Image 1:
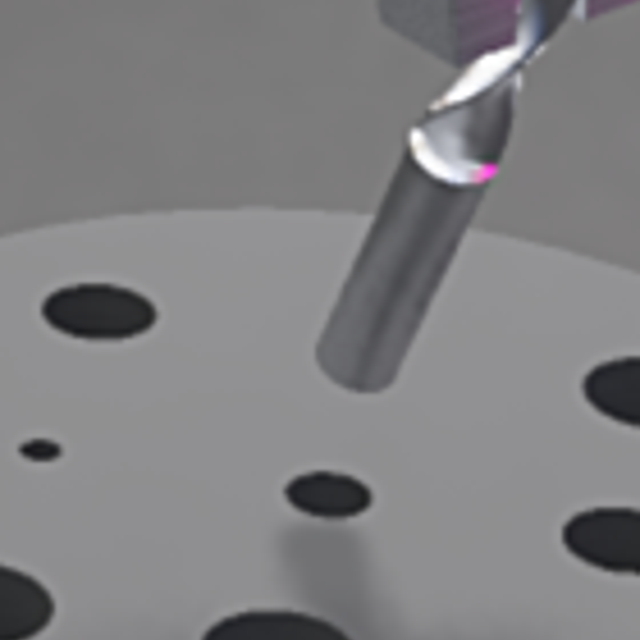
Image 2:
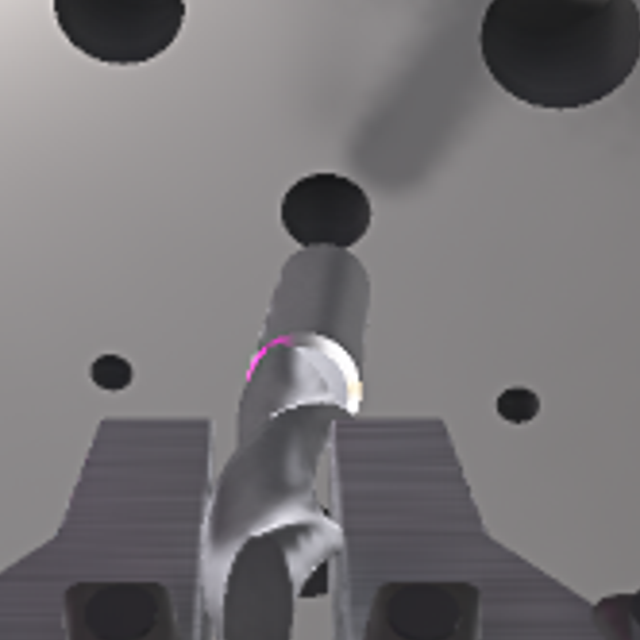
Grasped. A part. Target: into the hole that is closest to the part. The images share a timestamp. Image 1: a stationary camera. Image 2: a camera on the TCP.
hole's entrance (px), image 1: (328, 494)
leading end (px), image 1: (353, 367)
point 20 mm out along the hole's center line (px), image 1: (344, 346)
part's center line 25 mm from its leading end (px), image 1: (425, 213)
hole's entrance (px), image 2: (326, 212)
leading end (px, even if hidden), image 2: (323, 288)
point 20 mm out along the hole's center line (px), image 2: (319, 315)
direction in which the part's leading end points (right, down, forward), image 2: [0.08, -0.02, 1.00]
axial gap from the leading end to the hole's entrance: 18.6 mm
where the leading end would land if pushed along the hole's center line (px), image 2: (330, 194)
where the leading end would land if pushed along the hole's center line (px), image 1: (338, 505)
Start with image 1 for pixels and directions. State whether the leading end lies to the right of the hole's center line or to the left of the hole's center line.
right
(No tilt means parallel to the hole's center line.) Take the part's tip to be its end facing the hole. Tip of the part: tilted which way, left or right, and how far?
14° to the left
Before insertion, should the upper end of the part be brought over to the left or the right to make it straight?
left
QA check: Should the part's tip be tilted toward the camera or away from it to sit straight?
The tip should be tilted 14° toward the camera.
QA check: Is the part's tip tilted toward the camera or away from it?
The tip is tilted 14° away from the camera.
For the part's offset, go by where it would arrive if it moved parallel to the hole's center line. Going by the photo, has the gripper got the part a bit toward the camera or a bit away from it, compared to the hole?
A bit toward the camera, 2.1 mm.
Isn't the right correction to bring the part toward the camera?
No
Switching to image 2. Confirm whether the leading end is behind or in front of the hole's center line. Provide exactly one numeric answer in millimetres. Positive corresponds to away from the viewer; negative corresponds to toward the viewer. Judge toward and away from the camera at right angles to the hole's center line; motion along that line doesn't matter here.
-2.4
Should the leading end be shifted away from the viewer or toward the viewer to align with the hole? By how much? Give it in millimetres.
2.4 mm away
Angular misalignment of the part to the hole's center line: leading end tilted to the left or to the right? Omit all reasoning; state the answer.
right
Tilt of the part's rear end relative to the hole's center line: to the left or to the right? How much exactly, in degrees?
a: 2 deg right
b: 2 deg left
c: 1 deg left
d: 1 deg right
b
